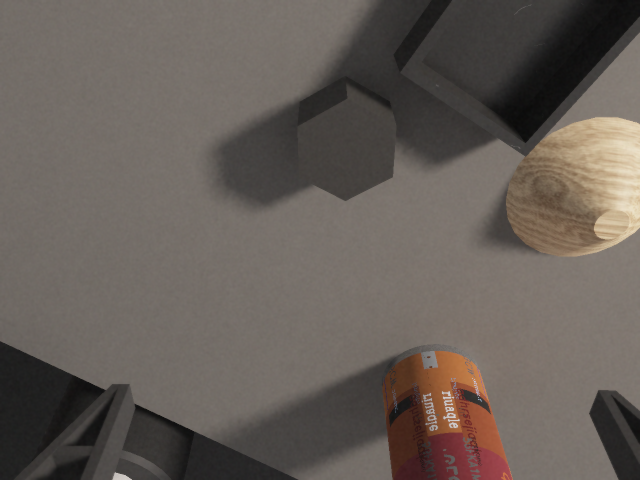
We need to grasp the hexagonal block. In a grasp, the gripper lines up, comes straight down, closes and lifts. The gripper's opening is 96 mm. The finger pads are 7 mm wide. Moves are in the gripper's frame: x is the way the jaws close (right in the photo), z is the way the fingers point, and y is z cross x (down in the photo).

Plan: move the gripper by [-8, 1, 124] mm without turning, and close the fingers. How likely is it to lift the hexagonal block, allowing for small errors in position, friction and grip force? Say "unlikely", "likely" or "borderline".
likely
